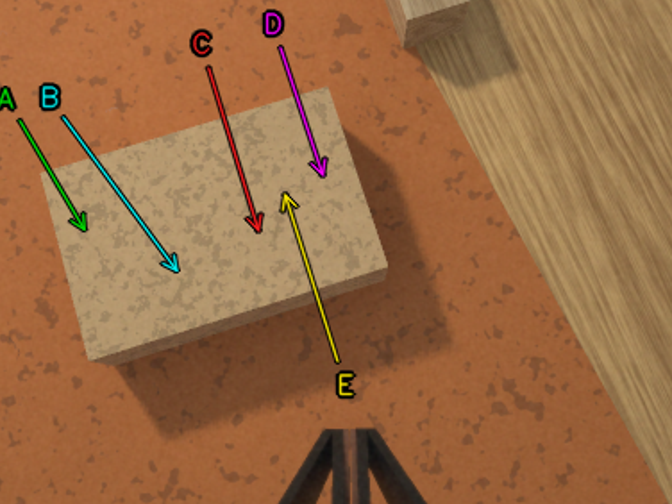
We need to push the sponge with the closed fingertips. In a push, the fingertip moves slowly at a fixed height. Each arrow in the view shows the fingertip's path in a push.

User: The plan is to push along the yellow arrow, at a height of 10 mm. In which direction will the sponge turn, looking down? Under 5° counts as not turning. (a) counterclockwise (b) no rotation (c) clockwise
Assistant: a

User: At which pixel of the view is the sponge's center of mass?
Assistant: (218, 228)

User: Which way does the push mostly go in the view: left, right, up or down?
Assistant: up

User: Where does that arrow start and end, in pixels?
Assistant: From (337, 361) to (285, 195)
